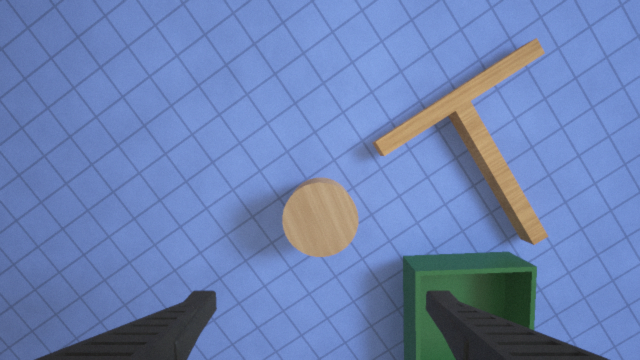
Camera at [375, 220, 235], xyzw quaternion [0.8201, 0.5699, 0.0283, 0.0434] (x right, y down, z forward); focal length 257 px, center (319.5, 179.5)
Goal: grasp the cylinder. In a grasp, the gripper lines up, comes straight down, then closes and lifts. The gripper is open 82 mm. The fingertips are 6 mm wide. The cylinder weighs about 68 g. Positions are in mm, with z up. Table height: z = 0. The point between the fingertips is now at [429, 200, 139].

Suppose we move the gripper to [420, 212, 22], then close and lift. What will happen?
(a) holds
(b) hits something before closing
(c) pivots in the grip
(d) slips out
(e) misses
a

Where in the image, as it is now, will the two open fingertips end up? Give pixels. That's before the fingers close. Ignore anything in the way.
[281, 207] and [379, 207]

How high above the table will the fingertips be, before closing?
22 mm
